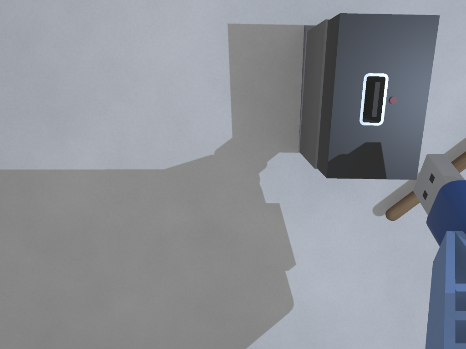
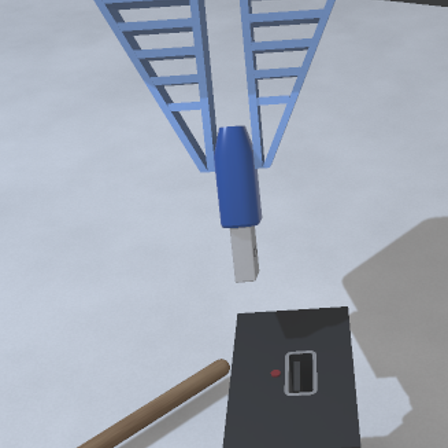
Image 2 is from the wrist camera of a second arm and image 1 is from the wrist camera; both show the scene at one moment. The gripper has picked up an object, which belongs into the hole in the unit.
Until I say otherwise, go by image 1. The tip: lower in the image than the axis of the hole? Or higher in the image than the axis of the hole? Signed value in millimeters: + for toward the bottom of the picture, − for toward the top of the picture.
13.6

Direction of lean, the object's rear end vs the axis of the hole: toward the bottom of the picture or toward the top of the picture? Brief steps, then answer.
Tip at [427, 172]
10 mm back along its center line: [445, 198]
If it were straight, that would be at [449, 183]
The difference has a component of 16.3 px toward the bottom of the picture
At about 4.34 px/mm, that's 16.3 / 4.34 = 3.8 mm
Its rear end leans asin(3.8 / 10) = 22° that way, so its tip points toward the top of the picture
Answer: down

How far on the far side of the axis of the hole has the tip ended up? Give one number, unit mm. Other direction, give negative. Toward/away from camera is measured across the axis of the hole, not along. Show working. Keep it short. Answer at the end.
Image 1: tip at [427, 172], hole at [373, 99]
Image 2: tip at [247, 277], hole at [300, 372]
Let g be the gap along the axis, d the offset away from image 1's camera, and s the offset downward in image 1
s ≈ 13.6 mm
In image 1 it looks 16.8 mm out along the axis: 0.35 g + 0.92 d - 0.16 s = 16.8
In image 2 it looks 22.2 mm out along the axis: 0.76 g + 0.23 d + 0.61 s = 22.2
Solving: g = 13.6 mm, d = 15.4 mm
Answer: 15.4

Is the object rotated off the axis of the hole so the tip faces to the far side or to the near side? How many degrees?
near side, 8°

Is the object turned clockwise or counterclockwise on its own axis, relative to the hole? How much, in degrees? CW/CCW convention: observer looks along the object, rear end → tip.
counterclockwise, 1°

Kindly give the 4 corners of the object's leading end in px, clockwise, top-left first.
[426, 153], [444, 153], [429, 190], [412, 190]

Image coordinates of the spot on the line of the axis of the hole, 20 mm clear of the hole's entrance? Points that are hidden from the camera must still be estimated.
[405, 104]

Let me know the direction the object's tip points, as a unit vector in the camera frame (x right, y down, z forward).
[-0.01, -0.61, 0.79]

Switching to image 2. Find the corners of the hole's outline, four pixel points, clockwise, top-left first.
[289, 354], [312, 352], [313, 391], [288, 393]

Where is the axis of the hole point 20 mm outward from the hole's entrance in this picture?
[293, 296]

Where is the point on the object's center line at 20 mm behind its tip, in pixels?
[238, 187]

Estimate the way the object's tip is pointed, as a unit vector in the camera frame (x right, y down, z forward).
[0.08, 0.98, 0.16]

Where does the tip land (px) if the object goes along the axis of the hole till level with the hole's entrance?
[254, 326]

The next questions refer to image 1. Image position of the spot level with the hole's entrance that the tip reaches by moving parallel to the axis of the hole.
[404, 161]

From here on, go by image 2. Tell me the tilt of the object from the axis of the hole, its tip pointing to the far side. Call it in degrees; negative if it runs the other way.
-24

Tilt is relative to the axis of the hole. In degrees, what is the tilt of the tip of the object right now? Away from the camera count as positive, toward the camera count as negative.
-24°
